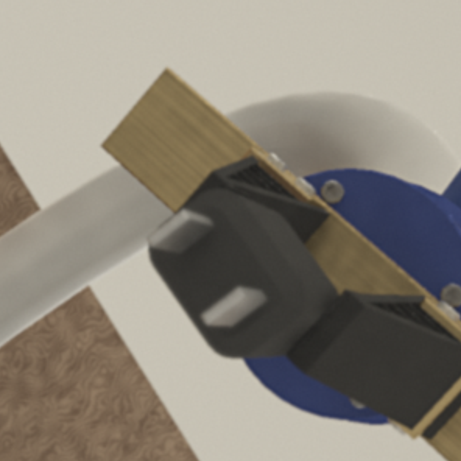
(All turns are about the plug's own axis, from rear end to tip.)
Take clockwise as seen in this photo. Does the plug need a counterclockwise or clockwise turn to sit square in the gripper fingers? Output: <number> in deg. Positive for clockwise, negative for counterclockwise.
-12
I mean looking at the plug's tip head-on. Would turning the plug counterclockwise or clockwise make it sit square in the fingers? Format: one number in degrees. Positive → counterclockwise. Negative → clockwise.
12
